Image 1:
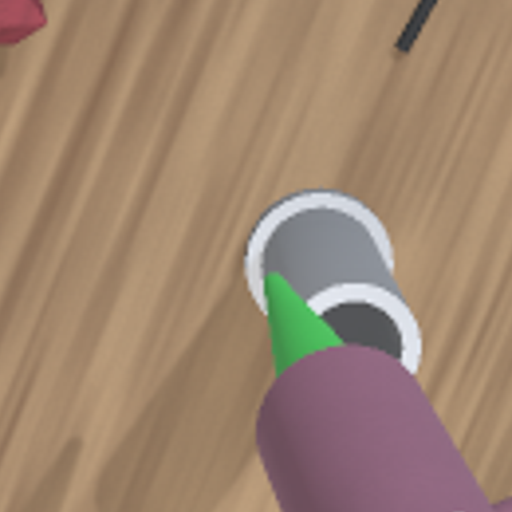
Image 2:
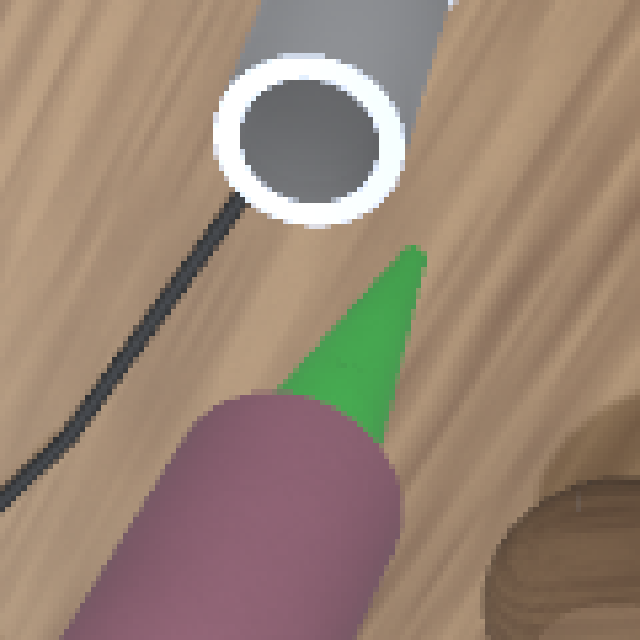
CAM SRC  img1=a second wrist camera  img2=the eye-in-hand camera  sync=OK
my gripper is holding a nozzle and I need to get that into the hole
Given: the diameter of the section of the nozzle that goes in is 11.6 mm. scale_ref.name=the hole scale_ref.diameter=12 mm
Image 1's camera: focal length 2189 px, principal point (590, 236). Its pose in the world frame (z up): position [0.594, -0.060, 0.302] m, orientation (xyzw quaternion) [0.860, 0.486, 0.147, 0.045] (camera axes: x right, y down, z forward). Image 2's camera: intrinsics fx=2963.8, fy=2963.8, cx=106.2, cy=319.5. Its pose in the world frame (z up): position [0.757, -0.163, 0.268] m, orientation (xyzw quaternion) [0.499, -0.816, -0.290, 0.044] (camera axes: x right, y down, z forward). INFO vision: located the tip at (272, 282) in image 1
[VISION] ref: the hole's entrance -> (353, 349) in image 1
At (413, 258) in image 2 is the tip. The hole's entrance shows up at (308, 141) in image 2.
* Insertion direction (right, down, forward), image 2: [0.22, -0.52, 0.83]
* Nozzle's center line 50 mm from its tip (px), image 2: (263, 540)

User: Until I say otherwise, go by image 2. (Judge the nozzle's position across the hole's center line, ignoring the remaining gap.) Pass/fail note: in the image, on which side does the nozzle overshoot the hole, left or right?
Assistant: Right

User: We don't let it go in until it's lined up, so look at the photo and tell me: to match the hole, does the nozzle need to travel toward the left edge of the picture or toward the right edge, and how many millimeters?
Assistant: Toward the left edge, 11.4 mm

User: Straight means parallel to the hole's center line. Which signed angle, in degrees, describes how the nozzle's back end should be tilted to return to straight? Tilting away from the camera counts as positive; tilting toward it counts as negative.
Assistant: +4°

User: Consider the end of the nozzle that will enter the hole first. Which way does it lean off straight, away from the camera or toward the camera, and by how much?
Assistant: Away from the camera, 4°
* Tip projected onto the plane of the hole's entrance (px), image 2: (416, 247)

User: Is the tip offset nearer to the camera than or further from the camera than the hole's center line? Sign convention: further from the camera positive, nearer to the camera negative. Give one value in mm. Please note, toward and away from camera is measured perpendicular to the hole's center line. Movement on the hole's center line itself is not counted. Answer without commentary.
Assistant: 7.0

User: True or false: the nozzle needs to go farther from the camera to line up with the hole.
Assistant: False
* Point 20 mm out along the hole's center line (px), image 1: (372, 397)
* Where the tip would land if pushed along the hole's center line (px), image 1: (271, 278)
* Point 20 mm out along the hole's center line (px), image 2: (268, 259)
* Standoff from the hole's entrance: 1.9 mm
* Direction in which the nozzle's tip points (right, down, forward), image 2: [0.30, -0.42, 0.86]
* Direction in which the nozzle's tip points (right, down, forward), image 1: [-0.29, -0.31, 0.90]

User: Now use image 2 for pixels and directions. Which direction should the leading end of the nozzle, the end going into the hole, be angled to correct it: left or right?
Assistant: left

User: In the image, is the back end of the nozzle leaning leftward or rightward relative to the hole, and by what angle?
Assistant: Leftward, 6°
